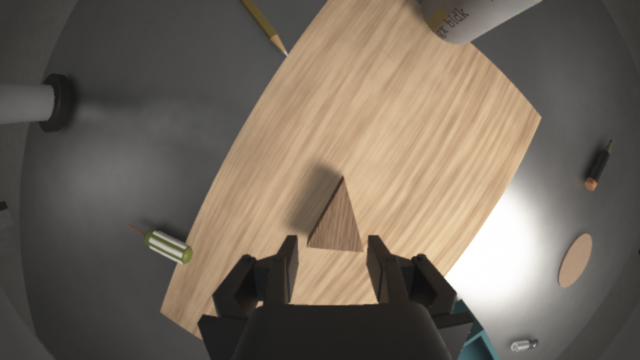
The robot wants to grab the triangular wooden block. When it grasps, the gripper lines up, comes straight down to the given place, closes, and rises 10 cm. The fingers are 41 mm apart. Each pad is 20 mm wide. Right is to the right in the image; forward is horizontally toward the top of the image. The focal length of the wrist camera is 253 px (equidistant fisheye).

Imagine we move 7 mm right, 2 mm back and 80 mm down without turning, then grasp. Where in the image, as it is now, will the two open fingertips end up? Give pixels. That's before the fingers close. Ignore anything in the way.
[315, 212] and [361, 212]

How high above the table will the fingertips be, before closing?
14 mm

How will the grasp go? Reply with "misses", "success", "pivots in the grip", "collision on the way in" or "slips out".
success
